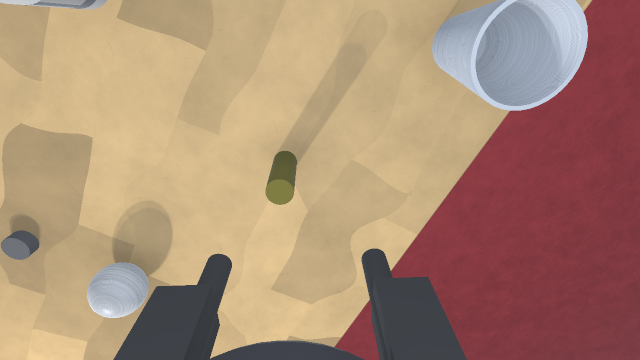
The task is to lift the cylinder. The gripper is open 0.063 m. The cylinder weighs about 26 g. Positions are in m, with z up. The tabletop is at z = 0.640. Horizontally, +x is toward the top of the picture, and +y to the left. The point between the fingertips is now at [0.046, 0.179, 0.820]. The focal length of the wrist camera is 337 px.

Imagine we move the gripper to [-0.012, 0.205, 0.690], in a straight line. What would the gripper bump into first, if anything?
Nothing
